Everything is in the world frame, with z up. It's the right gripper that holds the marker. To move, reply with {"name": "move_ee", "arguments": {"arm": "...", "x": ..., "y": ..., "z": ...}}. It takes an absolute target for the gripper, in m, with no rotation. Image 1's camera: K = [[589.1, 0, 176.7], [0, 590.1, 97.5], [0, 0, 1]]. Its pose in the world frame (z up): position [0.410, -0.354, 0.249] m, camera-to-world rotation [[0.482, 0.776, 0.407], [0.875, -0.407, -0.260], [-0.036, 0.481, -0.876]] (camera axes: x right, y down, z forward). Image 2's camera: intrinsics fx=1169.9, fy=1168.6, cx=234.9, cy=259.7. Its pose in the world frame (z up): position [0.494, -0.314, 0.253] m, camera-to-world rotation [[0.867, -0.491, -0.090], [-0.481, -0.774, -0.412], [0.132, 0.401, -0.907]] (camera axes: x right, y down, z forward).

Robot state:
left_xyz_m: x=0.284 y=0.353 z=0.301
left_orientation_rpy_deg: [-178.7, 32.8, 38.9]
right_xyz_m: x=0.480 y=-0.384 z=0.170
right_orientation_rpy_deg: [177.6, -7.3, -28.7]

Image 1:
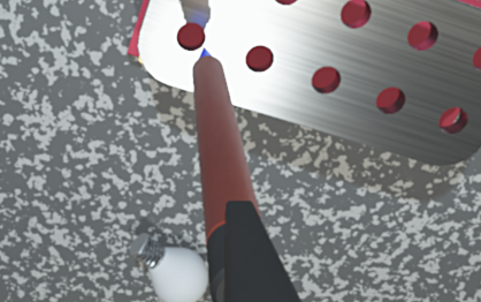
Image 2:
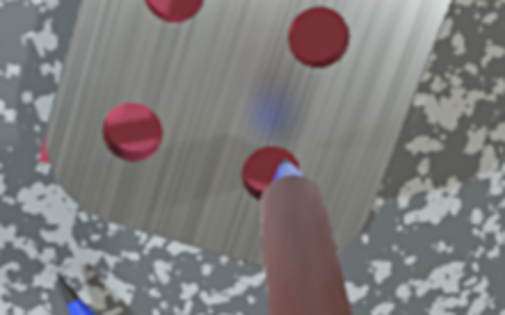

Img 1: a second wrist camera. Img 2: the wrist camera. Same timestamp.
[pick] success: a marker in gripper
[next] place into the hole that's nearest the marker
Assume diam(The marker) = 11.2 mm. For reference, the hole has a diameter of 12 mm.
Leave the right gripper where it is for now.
{"name": "move_ee", "arguments": {"arm": "right", "x": 0.480, "y": -0.384, "z": 0.170}}
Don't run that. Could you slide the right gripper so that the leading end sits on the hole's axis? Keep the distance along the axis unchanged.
{"name": "move_ee", "arguments": {"arm": "right", "x": 0.476, "y": -0.387, "z": 0.170}}
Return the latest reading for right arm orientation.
[177.6, -7.3, -28.7]
